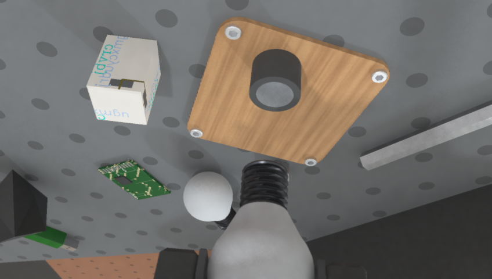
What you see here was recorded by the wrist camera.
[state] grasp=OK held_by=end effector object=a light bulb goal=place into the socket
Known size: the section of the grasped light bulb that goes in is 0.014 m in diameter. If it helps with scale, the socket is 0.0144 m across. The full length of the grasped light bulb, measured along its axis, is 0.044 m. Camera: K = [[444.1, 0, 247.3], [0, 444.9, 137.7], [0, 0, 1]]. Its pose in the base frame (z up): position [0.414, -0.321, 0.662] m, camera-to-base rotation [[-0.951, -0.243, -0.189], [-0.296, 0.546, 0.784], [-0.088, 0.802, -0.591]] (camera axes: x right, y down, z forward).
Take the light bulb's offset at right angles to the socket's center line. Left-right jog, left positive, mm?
-1.4 mm

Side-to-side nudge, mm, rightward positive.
1.4 mm

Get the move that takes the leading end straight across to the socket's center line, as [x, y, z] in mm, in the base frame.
[-5.9, 14.4, 0.0]

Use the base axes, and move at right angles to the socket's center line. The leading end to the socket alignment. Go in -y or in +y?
+y

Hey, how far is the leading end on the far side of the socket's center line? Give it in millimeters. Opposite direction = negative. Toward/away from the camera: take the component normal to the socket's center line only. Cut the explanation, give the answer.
-15.5

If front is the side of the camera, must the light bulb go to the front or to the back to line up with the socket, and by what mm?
To the back, 15.5 mm.

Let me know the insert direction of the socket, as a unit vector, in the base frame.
[0.00, 0.00, -1.00]

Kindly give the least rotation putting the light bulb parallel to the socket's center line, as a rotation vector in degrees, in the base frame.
[0, 2, 0]
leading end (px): (265,171)
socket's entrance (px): (274,95)
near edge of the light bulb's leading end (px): (265,159)
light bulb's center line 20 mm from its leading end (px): (262,233)
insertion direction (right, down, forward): [0.09, -0.80, 0.59]
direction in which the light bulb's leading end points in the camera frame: [0.06, -0.80, 0.59]
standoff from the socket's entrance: 44.8 mm
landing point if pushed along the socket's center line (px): (273,65)
